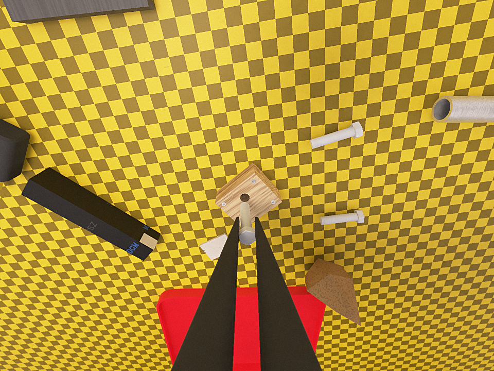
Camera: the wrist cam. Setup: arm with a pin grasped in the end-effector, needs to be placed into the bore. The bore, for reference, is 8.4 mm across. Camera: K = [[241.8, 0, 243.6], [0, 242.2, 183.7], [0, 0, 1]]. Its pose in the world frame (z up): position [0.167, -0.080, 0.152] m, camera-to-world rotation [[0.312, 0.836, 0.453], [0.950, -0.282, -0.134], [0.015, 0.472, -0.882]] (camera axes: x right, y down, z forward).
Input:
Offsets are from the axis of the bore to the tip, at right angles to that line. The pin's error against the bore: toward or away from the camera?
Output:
Away
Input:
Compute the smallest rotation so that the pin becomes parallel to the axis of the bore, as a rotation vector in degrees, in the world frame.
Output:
[2, -1, 0]
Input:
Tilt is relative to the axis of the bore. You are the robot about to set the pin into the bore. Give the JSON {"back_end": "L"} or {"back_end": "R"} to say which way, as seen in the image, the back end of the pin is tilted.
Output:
{"back_end": "R"}
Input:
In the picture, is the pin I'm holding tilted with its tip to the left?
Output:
Yes
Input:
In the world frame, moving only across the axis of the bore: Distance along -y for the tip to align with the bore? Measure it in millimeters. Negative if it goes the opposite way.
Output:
-1.2
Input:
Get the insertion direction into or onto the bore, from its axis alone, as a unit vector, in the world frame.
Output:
[0.00, 0.00, -1.00]
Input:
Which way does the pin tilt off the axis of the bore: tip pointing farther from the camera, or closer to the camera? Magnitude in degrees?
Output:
0 deg
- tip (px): [244, 206]
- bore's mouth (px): [244, 197]
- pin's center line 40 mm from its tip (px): [247, 238]
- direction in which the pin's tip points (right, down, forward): [-0.05, -0.47, 0.88]
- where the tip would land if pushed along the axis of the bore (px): [244, 200]
